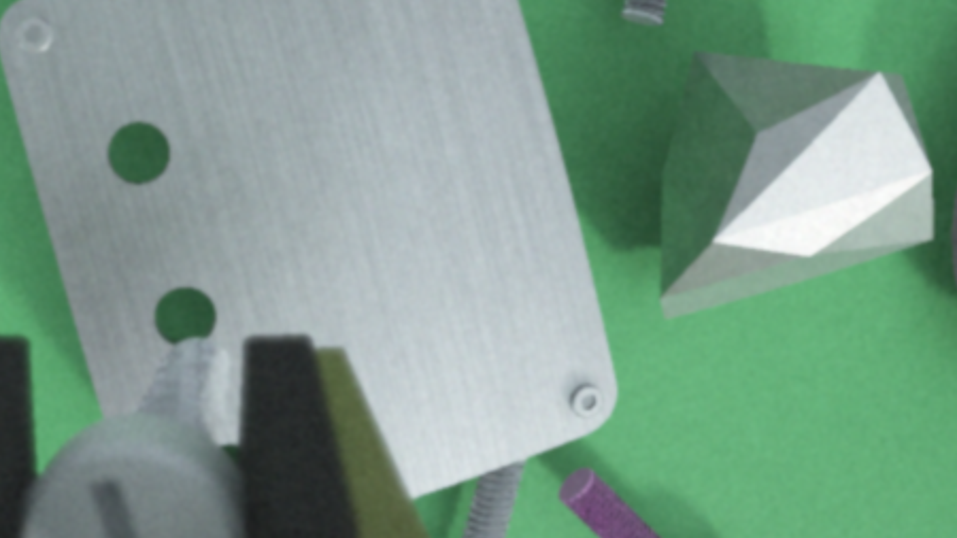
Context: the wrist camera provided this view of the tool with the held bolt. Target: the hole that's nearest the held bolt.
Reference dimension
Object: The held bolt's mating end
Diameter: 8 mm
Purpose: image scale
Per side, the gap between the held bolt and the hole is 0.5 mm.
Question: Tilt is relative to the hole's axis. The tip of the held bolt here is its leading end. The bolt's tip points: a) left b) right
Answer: b
